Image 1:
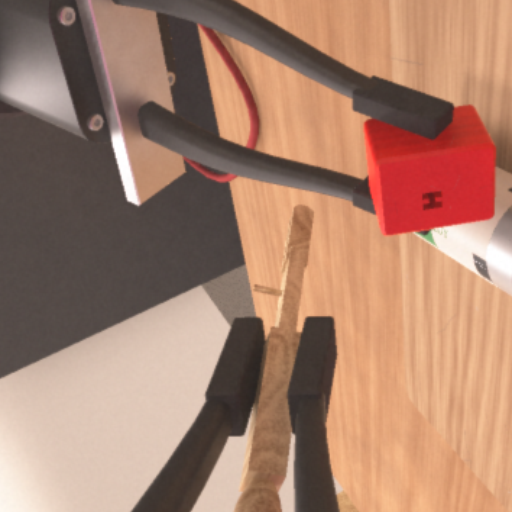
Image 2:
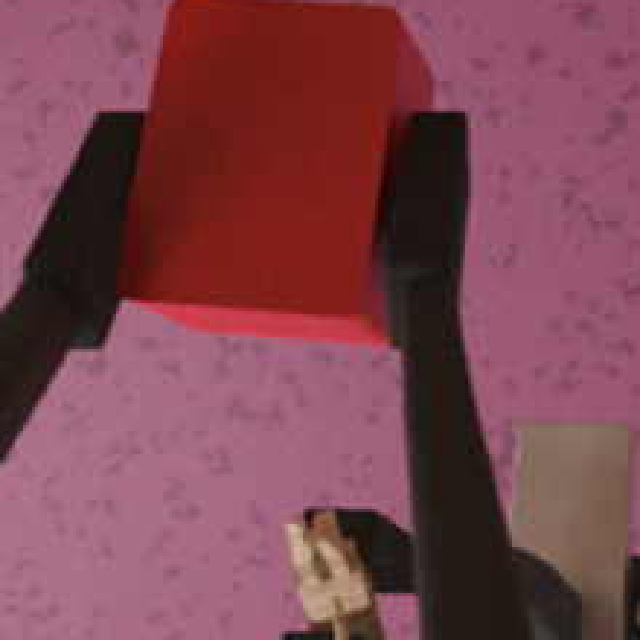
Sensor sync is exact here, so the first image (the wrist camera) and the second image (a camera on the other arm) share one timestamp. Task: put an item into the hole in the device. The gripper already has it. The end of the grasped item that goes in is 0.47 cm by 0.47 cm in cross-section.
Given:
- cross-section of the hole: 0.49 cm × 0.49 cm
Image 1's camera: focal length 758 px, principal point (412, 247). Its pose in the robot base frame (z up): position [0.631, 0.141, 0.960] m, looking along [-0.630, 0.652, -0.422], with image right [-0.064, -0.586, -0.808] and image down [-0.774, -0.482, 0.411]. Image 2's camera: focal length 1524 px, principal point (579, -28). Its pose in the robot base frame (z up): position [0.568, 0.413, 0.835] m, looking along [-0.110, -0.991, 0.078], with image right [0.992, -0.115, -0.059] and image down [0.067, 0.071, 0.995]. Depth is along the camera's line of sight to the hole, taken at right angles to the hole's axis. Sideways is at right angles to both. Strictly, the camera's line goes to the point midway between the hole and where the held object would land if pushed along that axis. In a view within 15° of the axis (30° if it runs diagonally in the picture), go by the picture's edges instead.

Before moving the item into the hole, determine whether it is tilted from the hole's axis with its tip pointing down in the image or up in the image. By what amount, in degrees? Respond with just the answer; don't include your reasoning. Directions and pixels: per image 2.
Up, 13°
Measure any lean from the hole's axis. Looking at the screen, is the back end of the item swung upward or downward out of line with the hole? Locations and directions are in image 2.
downward
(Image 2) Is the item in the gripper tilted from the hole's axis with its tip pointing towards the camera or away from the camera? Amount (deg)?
Towards, 3°
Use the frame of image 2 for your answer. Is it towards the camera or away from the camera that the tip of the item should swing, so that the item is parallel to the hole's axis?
Away
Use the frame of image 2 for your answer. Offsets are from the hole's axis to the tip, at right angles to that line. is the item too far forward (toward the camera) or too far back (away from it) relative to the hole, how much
too far forward, 15.9 mm
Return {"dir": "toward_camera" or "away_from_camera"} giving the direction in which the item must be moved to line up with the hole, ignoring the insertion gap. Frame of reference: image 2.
{"dir": "away_from_camera"}
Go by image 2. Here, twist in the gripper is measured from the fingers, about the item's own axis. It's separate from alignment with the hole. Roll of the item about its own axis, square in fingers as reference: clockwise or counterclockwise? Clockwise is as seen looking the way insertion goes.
Clockwise
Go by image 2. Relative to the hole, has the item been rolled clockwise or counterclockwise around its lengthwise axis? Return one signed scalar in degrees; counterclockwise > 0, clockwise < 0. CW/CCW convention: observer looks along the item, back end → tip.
-22
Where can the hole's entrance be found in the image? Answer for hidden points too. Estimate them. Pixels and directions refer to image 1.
(432, 200)
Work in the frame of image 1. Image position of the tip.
(302, 208)
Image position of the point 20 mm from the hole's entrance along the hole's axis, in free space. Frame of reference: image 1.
(451, 251)
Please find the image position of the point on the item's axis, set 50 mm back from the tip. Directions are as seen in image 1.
(275, 395)
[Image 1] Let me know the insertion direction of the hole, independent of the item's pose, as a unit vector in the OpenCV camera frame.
[-0.18, -0.61, 0.77]
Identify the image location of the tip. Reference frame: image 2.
(312, 533)
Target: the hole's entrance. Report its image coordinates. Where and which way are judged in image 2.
(293, 209)
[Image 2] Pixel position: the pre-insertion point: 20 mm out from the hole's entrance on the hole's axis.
(337, 246)
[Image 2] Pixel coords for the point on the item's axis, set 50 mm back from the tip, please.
(345, 616)
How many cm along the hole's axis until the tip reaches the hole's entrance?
0.35 cm
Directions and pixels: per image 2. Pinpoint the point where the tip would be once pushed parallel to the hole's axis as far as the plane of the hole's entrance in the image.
(303, 532)
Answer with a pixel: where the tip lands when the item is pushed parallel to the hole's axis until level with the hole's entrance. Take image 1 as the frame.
(301, 199)
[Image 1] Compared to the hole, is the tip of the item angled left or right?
Right.
